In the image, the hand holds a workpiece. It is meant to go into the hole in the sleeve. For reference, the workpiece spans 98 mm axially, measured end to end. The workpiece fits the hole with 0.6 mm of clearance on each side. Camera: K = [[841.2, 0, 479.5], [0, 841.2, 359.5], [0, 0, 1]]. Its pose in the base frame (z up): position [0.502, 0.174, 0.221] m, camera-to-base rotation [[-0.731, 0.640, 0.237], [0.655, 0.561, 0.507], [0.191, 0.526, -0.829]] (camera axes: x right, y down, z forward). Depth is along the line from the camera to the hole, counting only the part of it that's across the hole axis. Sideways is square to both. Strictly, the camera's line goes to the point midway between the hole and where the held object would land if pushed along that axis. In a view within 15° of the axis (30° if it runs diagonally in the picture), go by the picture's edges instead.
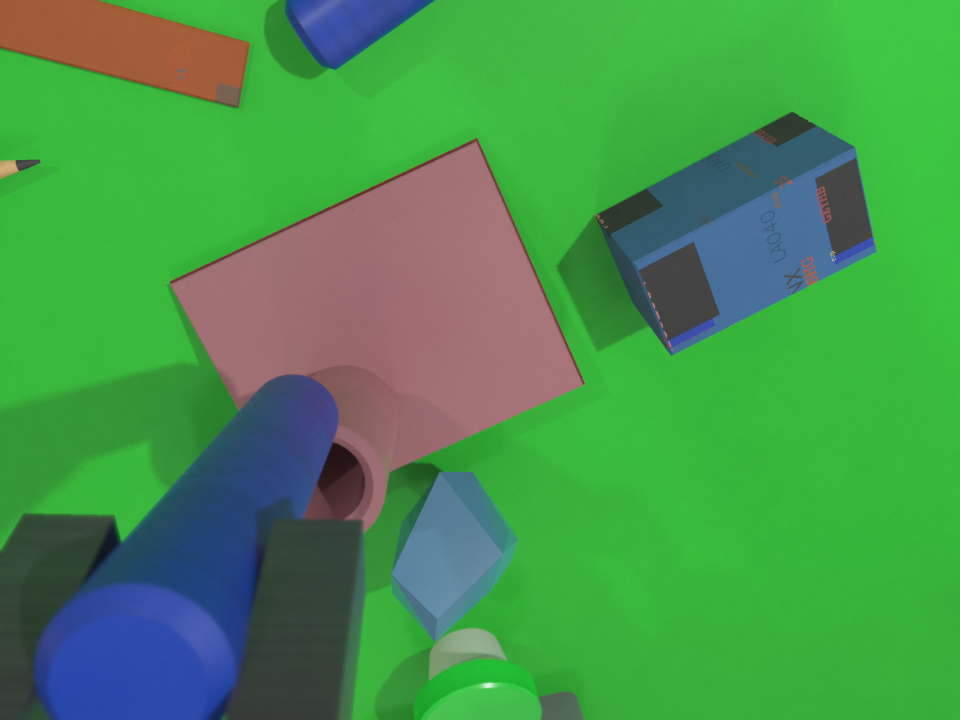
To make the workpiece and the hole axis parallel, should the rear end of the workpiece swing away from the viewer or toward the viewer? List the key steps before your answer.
Tip at [295, 415]
50 mm back along its center line: [242, 501]
If it were straight, that would be at [236, 512]
The difference has a component of 12.4 px toward the viewer
At about 6.43 px/mm, that's 12.4 / 6.43 = 1.9 mm
Its rear end leans asin(1.9 / 50) = 2° that way, so its tip points away from the viewer
Answer: away

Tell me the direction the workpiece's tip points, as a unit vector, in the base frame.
[0.16, 0.35, -0.92]

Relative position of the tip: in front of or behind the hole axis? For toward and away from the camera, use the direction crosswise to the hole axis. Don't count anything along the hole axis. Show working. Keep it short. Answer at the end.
Tip at [295, 415], hole at [318, 486]
Gap along the axis ≈ 1.3 mm
Pushed straight in, it lands at [296, 413]
Its miss has a component of 56.9 px toward the viewer
Scale that way ≈ 4.59 px/mm
Offset = 56.9 / 4.59 = 12.4 mm
Answer: in front

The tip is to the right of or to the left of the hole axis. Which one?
left

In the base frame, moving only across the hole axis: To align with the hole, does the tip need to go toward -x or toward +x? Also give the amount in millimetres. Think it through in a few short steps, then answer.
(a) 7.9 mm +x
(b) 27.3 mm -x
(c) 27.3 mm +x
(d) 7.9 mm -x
Move to the right ≈ 10.6 mm, along [-0.34, 0.89, 0.28]
Move away from the viewer ≈ 12.4 mm, along [0.93, 0.29, 0.23]
x: 10.6 × -0.34 + 12.4 × 0.93 = 7.9 mm
Answer: a

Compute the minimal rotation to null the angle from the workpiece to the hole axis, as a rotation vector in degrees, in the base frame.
[-1, 2, 1]

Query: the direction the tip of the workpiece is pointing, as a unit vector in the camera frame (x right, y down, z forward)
[-0.06, -0.18, 0.98]
